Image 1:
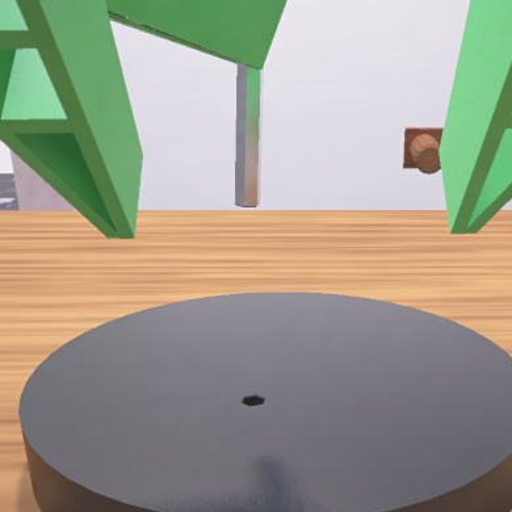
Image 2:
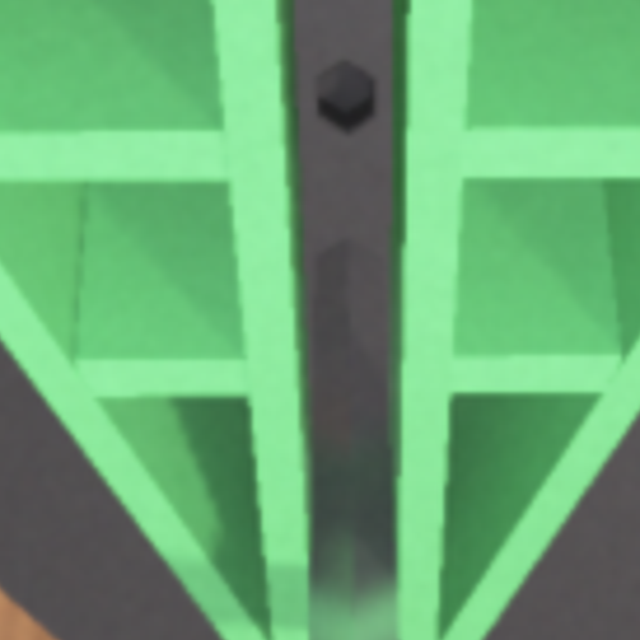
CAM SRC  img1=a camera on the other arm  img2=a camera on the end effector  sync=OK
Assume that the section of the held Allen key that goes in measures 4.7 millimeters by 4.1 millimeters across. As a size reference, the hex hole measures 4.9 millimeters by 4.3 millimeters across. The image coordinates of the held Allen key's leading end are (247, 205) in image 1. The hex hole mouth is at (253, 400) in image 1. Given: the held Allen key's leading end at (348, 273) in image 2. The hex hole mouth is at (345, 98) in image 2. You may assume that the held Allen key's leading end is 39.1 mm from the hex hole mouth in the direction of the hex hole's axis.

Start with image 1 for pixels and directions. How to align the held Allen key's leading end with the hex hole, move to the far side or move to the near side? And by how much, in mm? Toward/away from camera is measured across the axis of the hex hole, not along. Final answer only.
0 mm
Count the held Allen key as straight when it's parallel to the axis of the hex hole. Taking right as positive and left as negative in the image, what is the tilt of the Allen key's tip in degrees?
-3°
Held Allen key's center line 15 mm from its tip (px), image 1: (249, 116)
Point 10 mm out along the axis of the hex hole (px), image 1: (251, 354)
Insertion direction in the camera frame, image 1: [-0.01, 0.91, 0.42]
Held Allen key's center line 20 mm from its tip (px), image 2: (351, 423)
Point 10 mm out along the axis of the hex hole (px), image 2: (346, 135)
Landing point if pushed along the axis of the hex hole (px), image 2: (345, 98)
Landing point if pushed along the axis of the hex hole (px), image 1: (253, 400)
